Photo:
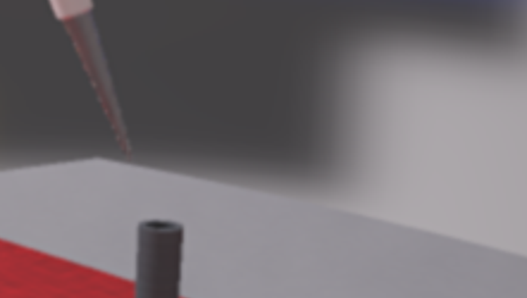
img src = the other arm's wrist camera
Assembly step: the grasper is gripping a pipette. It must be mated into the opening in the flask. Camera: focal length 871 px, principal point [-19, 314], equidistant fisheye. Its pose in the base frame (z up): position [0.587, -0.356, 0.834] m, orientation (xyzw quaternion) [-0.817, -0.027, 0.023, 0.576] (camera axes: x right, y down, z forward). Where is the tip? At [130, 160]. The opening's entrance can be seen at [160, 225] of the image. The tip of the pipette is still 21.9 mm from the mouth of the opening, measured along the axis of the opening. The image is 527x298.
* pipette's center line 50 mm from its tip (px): [78, 20]
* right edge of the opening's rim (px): [177, 226]
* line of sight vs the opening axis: 77 deg
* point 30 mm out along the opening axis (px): [164, 137]
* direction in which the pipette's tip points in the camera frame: [0.38, 0.84, 0.38]
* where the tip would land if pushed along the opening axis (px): [128, 224]

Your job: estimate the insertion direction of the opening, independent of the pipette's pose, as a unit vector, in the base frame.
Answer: [0.00, 0.00, -1.00]

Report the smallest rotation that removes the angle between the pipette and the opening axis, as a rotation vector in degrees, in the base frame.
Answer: [-6, 21, 0]

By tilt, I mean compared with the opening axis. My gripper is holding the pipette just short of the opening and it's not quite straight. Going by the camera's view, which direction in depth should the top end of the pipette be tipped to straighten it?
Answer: Away from the camera

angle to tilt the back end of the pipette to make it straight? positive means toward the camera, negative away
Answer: -9°

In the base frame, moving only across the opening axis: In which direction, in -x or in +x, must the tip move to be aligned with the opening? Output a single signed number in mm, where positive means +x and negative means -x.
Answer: 11.1

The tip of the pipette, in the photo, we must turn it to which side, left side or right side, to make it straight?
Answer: left

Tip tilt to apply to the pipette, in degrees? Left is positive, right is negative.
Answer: +20°
